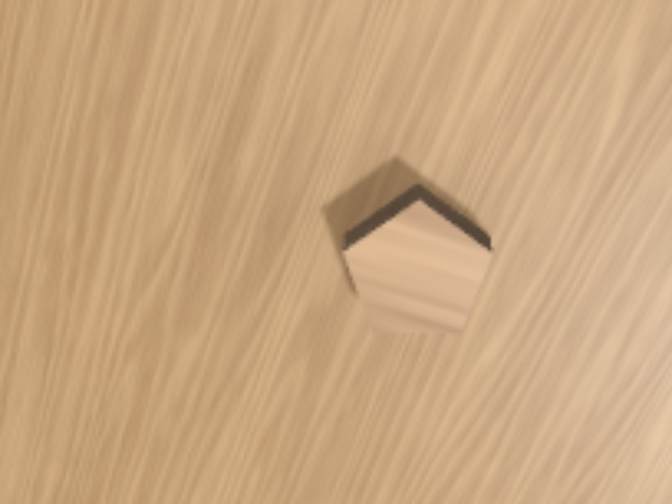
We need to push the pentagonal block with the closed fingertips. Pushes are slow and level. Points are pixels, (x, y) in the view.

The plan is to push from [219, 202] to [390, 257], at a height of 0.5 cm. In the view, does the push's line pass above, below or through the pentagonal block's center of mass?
Through it

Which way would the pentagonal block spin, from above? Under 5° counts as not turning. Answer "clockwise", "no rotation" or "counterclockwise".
no rotation
